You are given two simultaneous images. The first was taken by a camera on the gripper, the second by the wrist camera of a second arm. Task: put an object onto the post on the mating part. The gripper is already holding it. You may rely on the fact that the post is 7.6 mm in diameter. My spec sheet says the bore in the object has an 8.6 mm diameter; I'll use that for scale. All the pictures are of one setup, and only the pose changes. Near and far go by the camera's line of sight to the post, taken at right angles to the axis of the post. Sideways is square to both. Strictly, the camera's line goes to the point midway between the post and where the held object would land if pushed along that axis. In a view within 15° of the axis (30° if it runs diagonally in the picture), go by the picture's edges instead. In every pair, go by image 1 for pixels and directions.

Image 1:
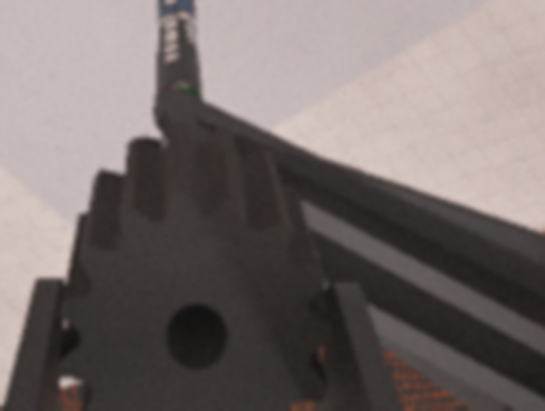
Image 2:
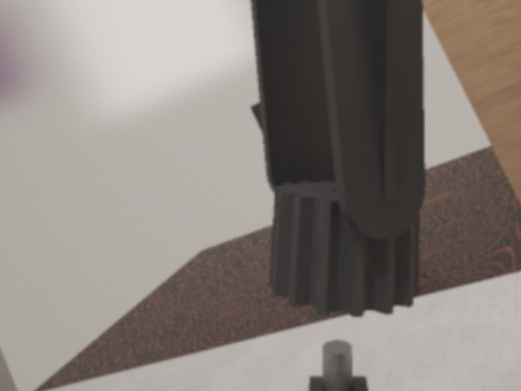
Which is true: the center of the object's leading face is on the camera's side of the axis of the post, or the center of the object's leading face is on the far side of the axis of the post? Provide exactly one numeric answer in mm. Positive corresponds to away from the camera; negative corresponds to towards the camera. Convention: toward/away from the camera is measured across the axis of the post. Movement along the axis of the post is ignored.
-1
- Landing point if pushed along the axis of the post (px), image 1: [189, 195]

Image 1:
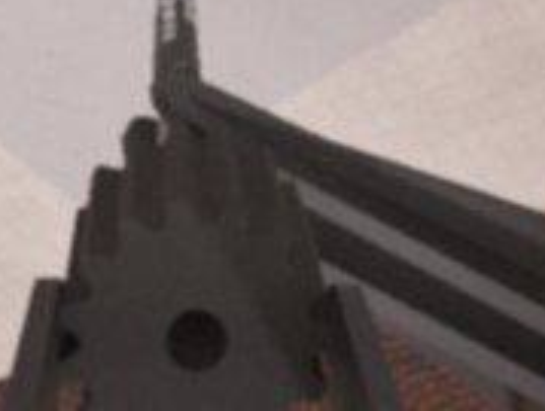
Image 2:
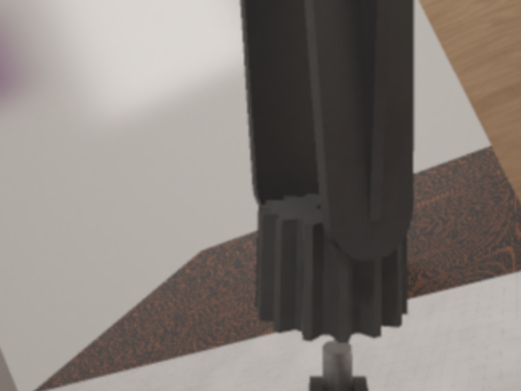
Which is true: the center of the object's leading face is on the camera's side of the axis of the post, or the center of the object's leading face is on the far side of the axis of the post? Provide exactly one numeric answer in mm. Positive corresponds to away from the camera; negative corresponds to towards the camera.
3
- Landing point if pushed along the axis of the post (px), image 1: [188, 198]

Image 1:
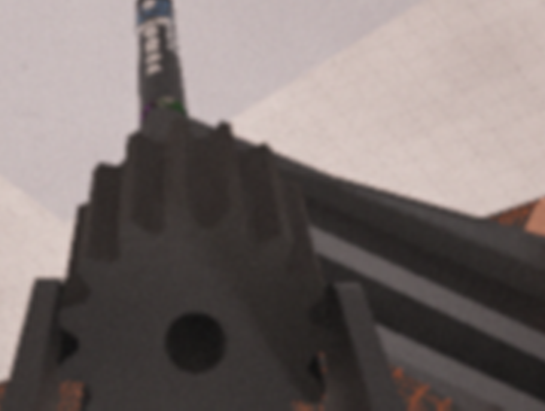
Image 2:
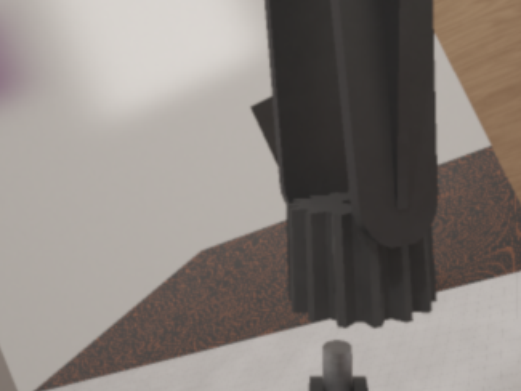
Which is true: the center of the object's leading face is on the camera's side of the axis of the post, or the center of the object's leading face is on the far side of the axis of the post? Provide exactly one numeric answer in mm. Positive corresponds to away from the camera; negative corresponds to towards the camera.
-6
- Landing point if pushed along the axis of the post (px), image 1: [186, 193]

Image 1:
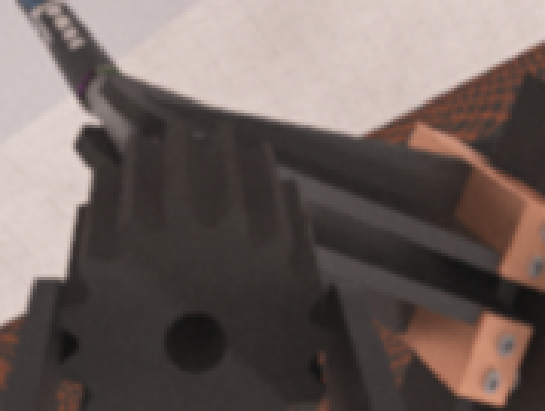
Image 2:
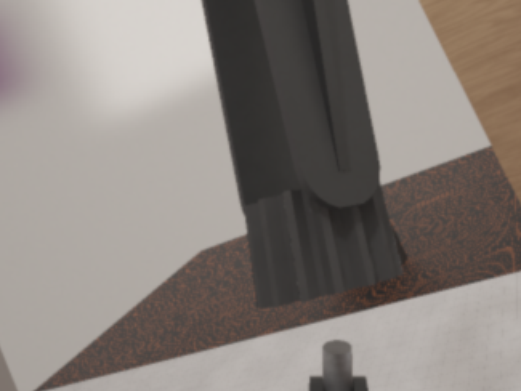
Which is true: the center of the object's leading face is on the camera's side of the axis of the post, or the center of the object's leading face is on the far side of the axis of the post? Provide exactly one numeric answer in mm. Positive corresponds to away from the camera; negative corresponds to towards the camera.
2
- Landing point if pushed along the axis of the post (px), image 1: [162, 189]
